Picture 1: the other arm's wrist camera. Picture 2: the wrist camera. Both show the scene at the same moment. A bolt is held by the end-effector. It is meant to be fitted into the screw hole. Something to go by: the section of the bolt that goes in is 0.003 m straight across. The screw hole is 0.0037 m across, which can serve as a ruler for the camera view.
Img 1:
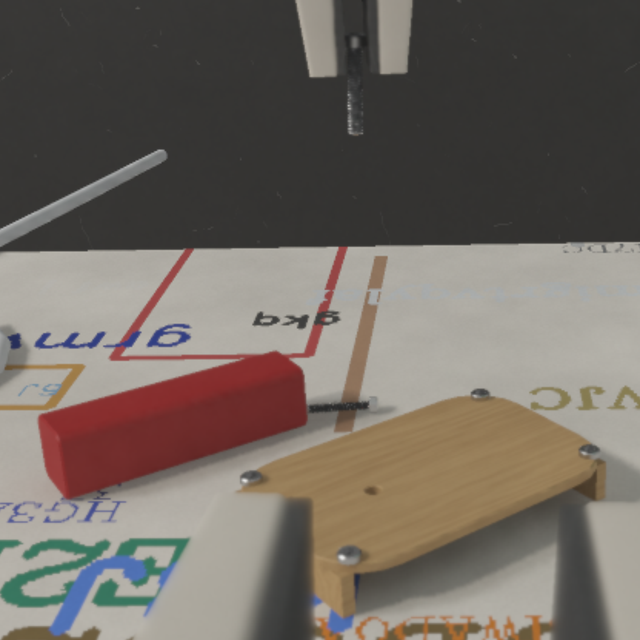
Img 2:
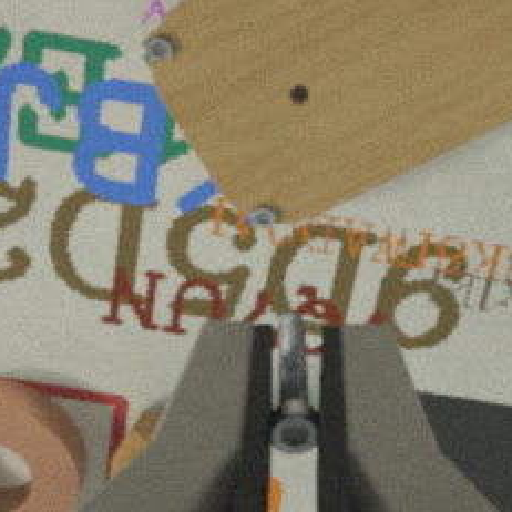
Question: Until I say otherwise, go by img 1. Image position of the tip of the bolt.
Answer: (355, 133)
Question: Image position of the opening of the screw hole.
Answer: (373, 489)
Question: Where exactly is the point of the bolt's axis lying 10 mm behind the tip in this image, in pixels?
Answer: (355, 81)
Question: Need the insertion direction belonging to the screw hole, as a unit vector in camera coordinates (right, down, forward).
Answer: [0.02, 0.93, 0.35]
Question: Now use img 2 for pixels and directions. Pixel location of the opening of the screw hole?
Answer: (300, 94)
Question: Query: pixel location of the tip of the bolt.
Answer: (291, 322)
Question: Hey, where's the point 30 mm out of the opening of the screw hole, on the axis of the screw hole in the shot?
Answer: (297, 148)
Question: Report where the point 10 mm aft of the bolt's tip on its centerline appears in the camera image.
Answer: (293, 377)
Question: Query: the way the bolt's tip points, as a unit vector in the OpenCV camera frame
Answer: [-0.03, -0.38, 0.93]
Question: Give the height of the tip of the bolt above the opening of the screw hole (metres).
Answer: 0.0799
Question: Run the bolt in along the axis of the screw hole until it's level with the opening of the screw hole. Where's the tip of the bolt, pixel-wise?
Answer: (300, 104)
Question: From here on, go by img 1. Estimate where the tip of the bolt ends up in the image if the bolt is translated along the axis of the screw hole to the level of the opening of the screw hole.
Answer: (374, 494)
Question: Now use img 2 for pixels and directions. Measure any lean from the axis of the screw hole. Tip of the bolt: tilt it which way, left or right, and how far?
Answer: 2° to the right
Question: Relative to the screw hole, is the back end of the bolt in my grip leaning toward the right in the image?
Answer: Yes
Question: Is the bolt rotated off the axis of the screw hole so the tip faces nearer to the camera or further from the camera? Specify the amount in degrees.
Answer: 0 deg
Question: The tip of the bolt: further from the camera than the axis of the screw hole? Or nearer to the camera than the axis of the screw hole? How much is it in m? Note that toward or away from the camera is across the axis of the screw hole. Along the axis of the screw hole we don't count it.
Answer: 0.0019 m further
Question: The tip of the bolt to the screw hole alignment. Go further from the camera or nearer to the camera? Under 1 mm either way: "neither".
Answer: nearer
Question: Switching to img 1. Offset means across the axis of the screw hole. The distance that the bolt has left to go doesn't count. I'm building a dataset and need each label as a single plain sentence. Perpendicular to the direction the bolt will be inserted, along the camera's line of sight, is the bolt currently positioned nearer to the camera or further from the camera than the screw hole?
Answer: It is positioned nearer to the camera.
